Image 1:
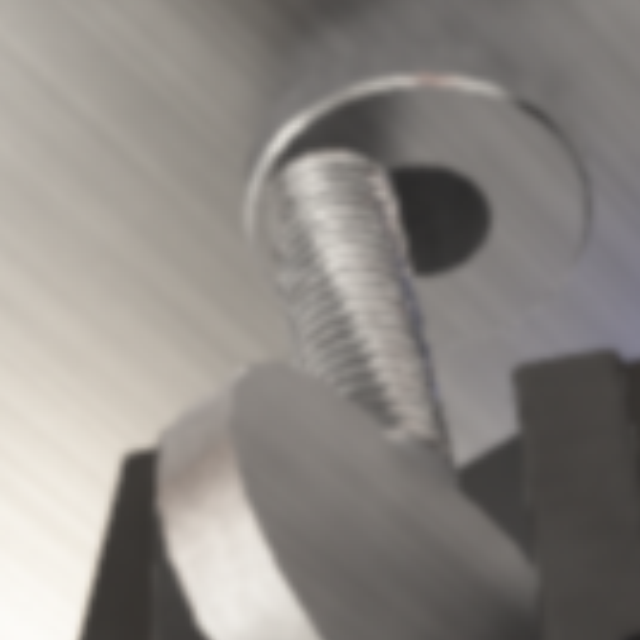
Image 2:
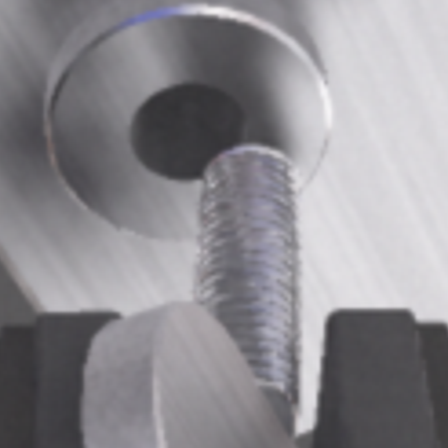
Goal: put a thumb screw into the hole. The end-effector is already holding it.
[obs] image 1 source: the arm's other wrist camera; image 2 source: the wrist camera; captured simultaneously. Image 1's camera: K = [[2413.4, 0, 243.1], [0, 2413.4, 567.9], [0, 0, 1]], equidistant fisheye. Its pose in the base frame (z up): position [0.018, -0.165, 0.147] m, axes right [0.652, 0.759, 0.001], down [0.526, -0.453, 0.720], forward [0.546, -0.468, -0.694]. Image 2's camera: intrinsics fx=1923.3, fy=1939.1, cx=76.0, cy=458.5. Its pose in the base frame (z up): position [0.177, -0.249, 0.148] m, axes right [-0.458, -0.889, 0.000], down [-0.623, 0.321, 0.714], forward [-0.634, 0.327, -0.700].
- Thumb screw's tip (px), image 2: (251, 184)
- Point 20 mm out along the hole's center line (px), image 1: (439, 438)
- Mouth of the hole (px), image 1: (419, 221)
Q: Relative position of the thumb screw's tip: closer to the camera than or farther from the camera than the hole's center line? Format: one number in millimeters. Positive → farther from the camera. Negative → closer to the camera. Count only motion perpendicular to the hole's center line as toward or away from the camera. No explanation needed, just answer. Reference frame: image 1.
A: -3.1
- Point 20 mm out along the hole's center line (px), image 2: (200, 307)
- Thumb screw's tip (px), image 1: (329, 199)
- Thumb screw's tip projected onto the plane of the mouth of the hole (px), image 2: (250, 174)
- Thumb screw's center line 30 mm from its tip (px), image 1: (394, 538)
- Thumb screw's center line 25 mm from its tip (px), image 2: (242, 410)
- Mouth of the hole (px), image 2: (188, 133)
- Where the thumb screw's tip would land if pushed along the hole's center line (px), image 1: (329, 187)
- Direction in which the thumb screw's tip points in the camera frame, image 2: [0.09, -0.71, 0.70]
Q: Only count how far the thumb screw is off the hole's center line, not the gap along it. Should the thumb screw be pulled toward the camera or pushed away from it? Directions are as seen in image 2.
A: pulled
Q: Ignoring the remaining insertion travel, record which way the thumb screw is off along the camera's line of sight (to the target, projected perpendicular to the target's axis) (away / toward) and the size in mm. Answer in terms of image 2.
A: Away, 4.5 mm
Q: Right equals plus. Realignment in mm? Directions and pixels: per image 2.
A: -4.5 mm
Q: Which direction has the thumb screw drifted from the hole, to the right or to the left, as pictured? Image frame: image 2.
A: It has drifted to the right.
